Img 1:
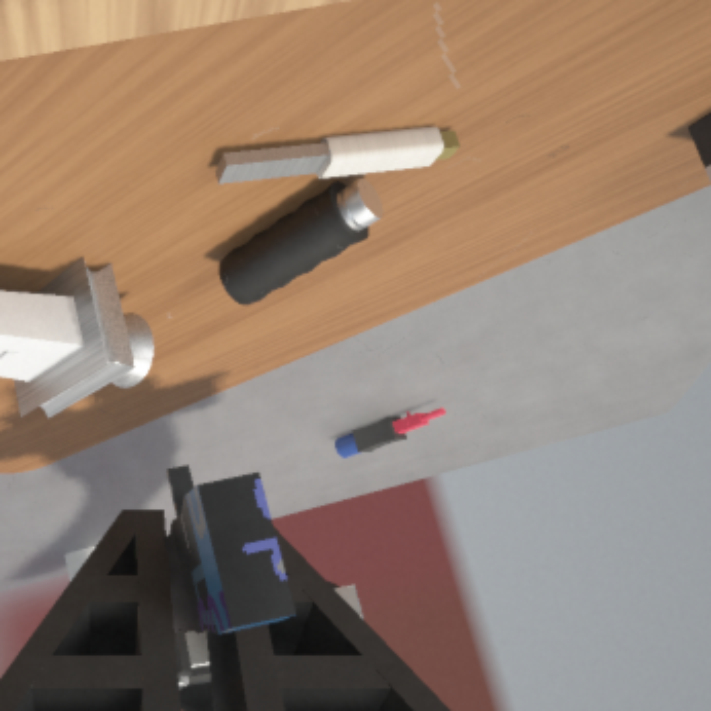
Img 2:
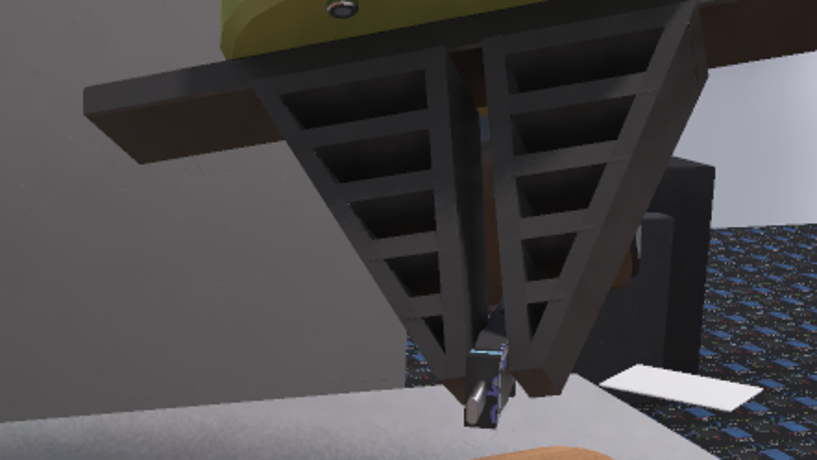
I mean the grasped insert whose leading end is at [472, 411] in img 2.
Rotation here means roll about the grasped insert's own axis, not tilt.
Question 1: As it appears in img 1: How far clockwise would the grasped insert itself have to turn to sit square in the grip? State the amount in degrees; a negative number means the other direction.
12

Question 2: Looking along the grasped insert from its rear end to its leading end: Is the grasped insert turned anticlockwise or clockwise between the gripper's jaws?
Anticlockwise

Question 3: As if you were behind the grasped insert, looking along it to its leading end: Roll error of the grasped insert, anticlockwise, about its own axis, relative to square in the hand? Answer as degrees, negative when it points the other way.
12

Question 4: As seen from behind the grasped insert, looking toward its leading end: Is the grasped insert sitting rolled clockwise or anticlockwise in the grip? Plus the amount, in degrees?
Anticlockwise, 12 deg
